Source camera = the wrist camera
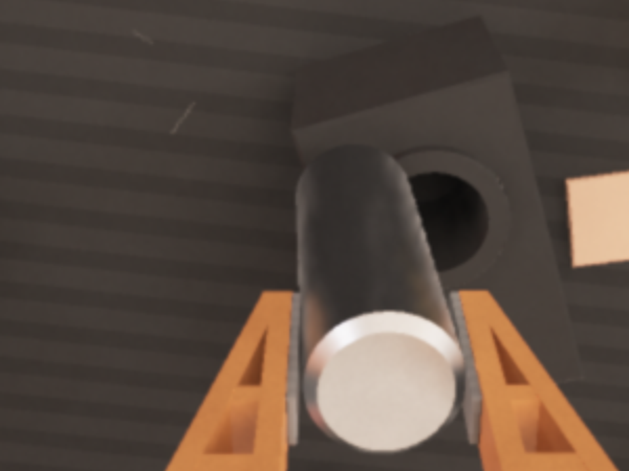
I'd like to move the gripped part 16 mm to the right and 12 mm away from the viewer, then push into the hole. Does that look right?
Not yet. Swing the gripped part's rear end 3° to the left, pivoting on its tip. Then make that move, and slide it straight in.
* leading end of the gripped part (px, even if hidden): (352, 193)
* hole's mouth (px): (432, 223)
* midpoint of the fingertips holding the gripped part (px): (375, 312)
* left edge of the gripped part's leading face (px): (305, 200)
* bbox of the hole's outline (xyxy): [376, 172, 488, 272]
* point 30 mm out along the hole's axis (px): (447, 294)
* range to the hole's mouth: 22.8 cm
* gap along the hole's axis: 5 mm
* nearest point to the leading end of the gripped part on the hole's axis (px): (434, 234)
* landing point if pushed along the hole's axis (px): (351, 183)
